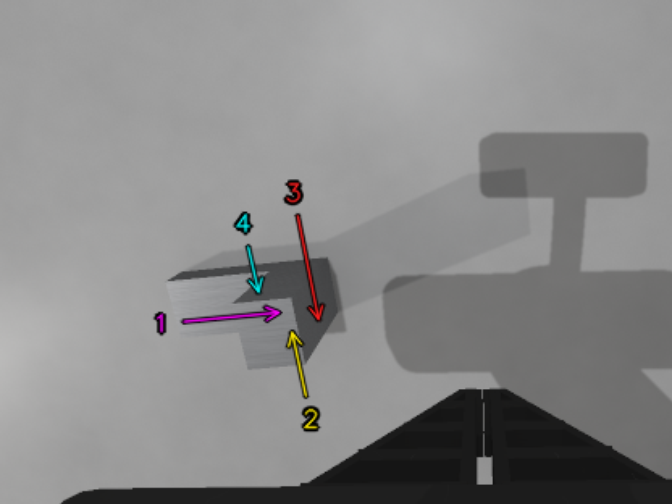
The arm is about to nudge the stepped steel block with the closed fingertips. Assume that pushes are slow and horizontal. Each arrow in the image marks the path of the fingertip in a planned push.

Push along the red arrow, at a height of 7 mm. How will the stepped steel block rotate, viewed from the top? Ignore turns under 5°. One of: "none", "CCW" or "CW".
CW
